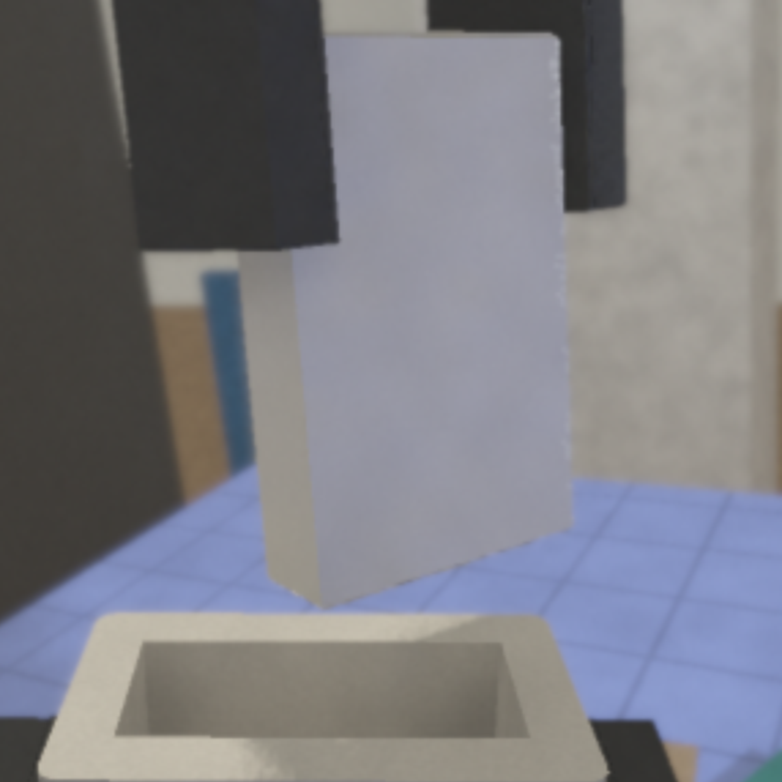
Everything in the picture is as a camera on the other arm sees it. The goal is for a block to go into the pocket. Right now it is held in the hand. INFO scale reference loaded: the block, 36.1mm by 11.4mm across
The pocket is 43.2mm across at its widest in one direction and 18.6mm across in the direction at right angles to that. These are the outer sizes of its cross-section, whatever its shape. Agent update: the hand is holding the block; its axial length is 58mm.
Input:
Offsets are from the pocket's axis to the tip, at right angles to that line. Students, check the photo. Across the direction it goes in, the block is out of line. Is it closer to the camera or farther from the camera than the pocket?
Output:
Farther

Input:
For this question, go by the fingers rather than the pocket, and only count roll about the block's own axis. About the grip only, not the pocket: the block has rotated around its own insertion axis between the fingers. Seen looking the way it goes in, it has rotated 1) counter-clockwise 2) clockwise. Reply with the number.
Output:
2

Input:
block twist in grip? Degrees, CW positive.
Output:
+8°

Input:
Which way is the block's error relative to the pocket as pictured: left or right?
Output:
Right

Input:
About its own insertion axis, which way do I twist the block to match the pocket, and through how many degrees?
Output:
Clockwise, through 33 degrees.

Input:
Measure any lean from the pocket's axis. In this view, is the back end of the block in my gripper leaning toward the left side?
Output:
Yes

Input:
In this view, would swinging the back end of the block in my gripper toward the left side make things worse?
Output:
Yes

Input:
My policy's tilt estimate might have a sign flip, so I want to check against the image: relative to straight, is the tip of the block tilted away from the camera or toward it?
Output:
The tip is tilted toward the camera.

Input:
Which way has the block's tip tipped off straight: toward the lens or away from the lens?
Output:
Toward the lens, by 7°.
